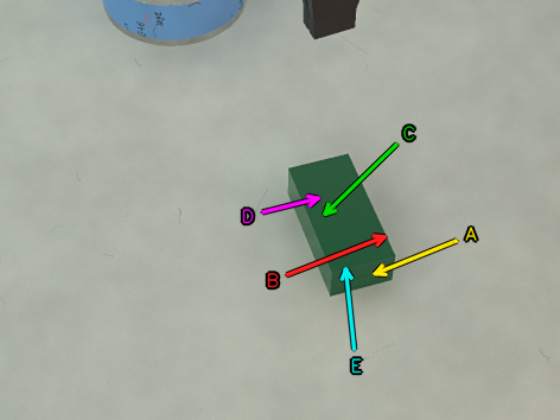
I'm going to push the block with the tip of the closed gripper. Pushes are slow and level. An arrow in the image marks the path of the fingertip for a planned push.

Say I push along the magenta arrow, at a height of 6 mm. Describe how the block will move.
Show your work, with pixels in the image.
The push goes from [263, 212] to [318, 198].
In the image, it goes mostly right.
The center of mass is at [339, 223].
The push's line passes above the center of mass.
Pushing right, above the center of mass, turns it clockwise.
Answer: It slides, and turns clockwise by about 30° (seen from above).
